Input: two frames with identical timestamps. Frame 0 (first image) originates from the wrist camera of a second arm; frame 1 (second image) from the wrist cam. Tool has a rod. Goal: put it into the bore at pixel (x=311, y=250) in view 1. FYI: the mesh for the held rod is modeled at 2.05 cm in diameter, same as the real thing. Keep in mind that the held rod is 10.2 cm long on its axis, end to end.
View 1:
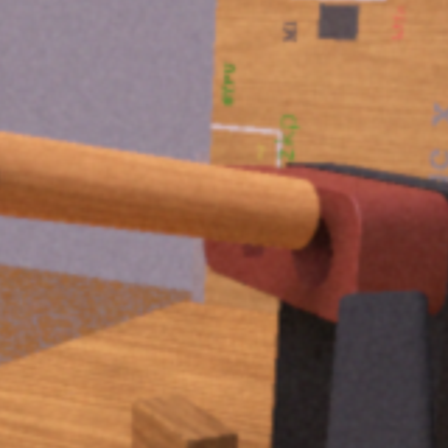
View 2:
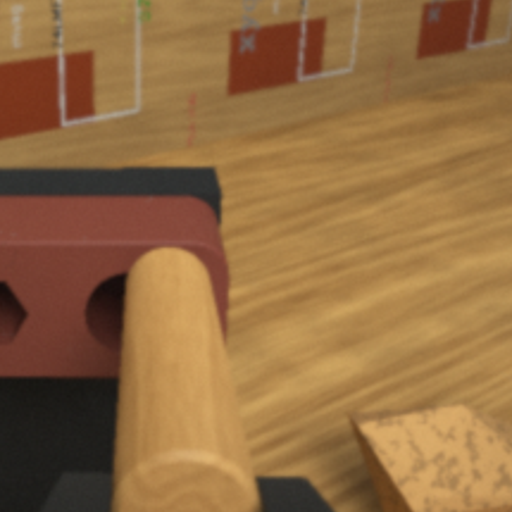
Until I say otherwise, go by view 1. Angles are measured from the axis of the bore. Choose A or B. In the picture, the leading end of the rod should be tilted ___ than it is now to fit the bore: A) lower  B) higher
B

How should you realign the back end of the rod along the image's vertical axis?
Tilt it down

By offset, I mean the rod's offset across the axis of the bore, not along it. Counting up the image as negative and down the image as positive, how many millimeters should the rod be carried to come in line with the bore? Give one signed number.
+10.9 mm

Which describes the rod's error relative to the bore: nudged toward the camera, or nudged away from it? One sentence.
It's nudged toward the camera.
